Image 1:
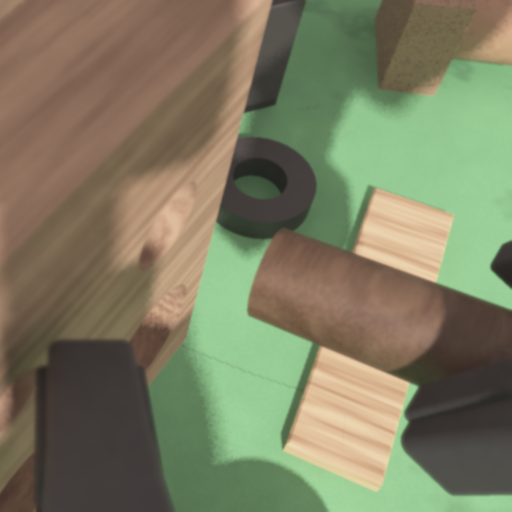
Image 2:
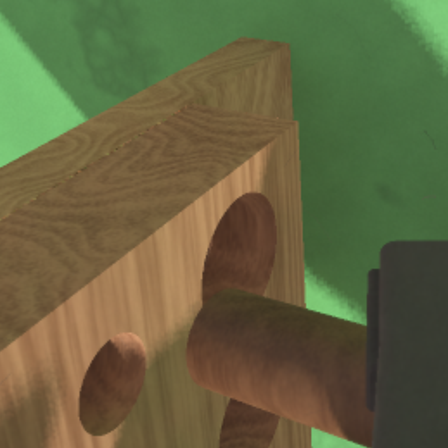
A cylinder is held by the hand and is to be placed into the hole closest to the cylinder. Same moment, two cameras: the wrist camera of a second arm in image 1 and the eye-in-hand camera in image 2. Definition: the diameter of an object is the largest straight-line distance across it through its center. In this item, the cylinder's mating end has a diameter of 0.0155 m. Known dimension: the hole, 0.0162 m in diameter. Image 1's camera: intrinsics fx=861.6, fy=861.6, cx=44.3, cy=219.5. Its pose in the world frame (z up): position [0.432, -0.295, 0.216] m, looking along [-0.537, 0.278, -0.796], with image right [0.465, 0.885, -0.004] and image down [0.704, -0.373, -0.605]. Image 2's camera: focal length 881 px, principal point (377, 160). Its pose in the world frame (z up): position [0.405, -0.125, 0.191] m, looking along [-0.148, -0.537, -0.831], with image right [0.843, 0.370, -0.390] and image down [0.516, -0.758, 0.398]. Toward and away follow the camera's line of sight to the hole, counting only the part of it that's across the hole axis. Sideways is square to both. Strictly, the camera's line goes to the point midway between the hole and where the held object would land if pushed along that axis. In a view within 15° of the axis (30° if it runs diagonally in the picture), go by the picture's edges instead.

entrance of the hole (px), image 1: (168, 226)
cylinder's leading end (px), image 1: (267, 272)
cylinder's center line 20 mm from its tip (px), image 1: (391, 320)
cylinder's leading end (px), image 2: (221, 338)
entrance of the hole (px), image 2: (114, 383)
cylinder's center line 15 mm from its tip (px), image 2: (300, 363)
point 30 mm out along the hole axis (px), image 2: (285, 437)
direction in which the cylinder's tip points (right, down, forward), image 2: [-0.85, -0.14, 0.51]
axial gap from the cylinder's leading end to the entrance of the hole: 15.2 mm
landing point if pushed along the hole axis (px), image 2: (139, 315)
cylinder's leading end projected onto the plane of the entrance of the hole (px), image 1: (188, 226)
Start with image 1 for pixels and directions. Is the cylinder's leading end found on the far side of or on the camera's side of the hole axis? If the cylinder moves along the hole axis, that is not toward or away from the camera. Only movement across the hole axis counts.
far side
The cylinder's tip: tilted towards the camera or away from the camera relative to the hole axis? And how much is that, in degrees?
4 deg away
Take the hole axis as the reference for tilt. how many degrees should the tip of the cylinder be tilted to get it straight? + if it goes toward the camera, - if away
+4°
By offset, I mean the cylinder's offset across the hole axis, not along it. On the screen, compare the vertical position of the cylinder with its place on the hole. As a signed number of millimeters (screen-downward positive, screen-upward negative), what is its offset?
-1.8 mm
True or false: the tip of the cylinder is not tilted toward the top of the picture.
True
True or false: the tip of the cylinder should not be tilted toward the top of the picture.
False
